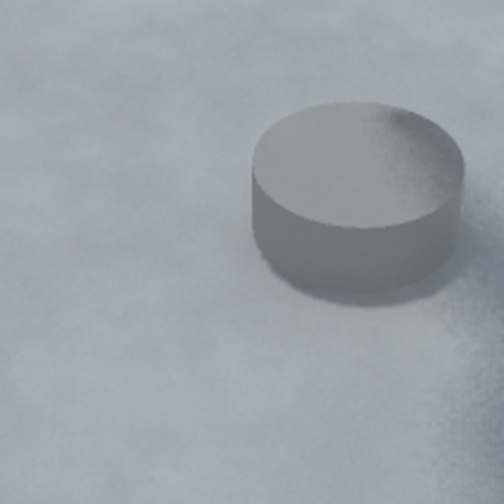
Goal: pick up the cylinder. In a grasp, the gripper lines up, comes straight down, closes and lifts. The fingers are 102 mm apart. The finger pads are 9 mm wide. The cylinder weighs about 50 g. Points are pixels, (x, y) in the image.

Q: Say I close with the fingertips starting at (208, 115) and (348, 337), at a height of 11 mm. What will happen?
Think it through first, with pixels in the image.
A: Way in: clear.
The fingers overlap it by 10 mm from their tips.
They meet a corner or a slope.
That's too steep for friction to hold.
Answer: It slips out as the fingers close.
